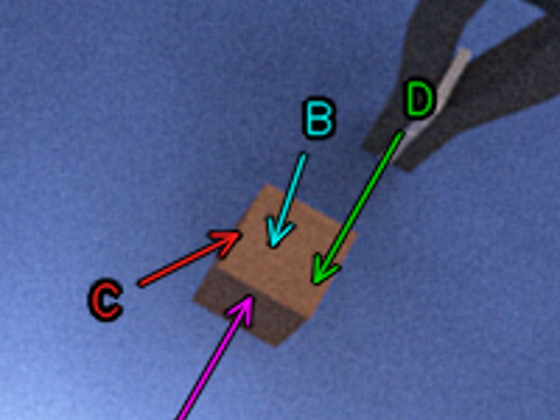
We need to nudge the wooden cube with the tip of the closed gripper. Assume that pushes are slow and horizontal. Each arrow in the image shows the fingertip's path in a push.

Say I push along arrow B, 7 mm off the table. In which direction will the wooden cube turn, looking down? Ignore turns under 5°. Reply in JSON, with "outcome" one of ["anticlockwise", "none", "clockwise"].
{"outcome": "none"}
